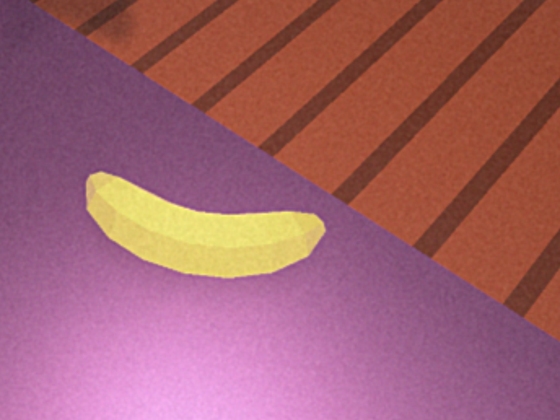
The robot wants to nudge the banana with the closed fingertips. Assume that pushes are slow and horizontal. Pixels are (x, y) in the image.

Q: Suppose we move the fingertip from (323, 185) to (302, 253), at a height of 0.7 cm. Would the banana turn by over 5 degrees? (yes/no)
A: yes
